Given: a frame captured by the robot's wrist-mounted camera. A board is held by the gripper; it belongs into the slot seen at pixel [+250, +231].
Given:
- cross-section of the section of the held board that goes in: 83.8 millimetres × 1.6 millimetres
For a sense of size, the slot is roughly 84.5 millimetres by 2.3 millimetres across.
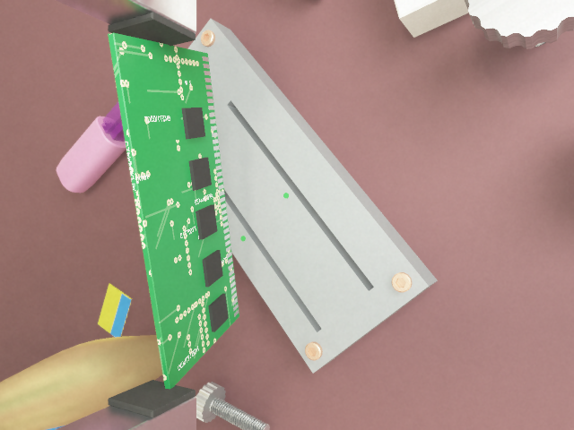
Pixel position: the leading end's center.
(222, 192)

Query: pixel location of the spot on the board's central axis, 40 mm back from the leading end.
(149, 222)

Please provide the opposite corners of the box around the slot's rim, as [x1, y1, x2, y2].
[191, 147, 319, 329]

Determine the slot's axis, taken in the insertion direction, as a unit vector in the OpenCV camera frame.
[0.49, 0.00, 0.87]

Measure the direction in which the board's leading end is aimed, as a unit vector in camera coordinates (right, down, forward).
[0.30, -0.22, 0.93]

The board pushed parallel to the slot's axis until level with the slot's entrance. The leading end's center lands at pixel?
(258, 194)

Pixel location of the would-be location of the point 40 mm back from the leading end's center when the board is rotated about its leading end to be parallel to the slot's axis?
(120, 186)

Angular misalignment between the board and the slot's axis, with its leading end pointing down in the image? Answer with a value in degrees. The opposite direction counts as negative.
-13

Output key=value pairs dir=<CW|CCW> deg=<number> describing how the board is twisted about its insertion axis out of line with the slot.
dir=CW deg=40

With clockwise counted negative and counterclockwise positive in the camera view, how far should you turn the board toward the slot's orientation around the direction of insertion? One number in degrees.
+40°

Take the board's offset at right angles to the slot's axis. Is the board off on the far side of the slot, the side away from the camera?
No

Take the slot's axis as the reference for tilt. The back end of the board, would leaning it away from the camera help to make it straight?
Yes
